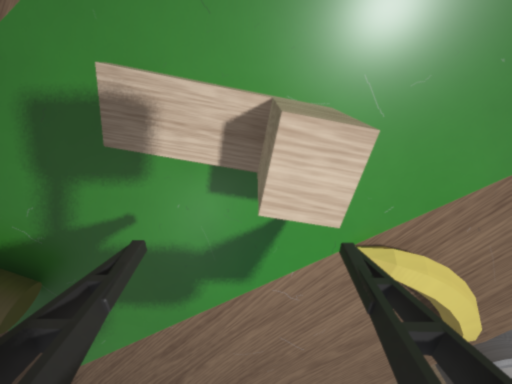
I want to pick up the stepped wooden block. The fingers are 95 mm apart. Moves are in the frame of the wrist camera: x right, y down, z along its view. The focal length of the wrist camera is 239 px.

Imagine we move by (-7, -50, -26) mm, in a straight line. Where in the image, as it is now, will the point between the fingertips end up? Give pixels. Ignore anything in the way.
(221, 130)

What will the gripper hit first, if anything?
The stepped wooden block
